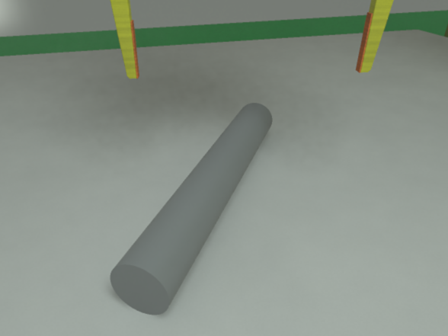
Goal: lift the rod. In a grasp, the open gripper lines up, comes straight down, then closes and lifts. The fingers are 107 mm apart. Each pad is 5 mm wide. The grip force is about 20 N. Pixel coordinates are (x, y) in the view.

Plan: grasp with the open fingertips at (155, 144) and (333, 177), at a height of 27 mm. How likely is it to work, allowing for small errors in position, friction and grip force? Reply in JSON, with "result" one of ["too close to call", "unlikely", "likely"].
{"result": "unlikely"}
